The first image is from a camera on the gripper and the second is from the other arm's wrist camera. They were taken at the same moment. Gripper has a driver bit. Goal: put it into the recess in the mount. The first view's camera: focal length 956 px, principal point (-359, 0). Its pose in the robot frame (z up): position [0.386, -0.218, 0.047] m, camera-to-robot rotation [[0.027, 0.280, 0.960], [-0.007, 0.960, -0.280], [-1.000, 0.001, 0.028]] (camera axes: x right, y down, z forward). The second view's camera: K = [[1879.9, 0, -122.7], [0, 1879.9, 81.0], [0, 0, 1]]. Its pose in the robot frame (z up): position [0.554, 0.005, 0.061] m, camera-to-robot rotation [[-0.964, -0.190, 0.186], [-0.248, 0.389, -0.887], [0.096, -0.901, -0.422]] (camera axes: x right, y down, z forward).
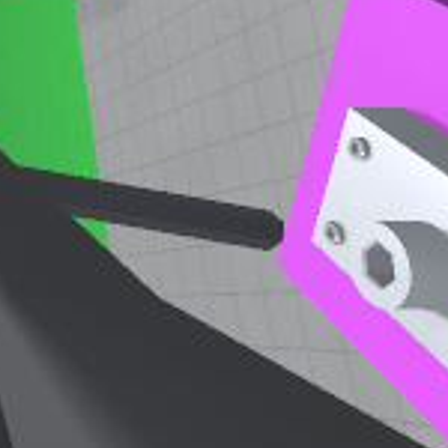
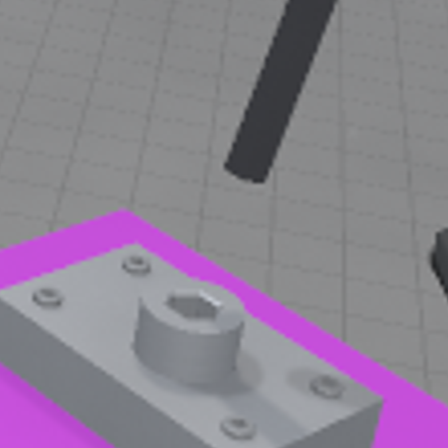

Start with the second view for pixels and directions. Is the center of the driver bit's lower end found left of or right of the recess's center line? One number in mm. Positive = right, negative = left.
3.3
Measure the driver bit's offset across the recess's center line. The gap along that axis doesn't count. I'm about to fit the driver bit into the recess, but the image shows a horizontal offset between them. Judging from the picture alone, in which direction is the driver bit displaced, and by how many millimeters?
Right, 3.3 mm.
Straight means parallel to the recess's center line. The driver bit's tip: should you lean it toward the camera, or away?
away
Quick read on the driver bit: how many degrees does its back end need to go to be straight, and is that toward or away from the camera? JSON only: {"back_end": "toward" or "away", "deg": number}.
{"back_end": "toward", "deg": 9}
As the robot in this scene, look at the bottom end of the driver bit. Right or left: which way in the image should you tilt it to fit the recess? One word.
right
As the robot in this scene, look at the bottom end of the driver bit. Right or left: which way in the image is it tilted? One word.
left
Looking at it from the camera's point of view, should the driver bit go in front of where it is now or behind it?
front
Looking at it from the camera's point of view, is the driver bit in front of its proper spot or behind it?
behind
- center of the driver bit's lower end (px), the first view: (271, 231)
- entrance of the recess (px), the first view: (377, 264)
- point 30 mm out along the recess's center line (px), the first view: (194, 263)
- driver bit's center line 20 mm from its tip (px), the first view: (158, 211)
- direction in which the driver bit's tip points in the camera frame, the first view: [0.98, 0.19, 0.09]
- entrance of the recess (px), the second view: (193, 304)
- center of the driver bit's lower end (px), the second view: (244, 174)
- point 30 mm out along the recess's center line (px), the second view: (232, 107)
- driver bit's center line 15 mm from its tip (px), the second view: (284, 72)
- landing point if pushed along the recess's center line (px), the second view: (221, 291)
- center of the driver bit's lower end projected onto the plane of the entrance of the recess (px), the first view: (385, 231)
